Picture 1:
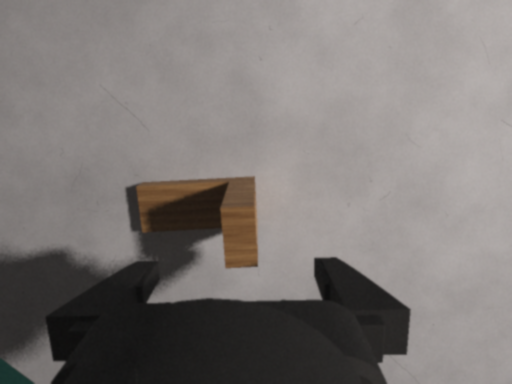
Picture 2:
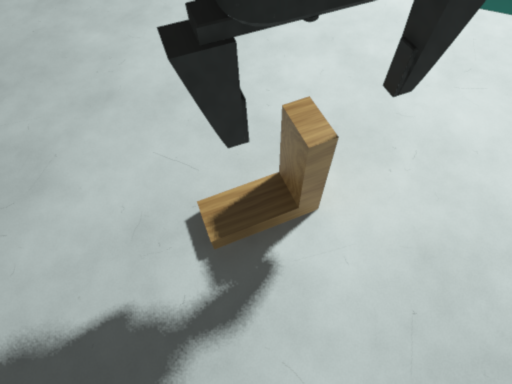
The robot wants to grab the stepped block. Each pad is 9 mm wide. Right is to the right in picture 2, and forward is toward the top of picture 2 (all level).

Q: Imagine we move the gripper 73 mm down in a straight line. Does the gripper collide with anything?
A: Yes.
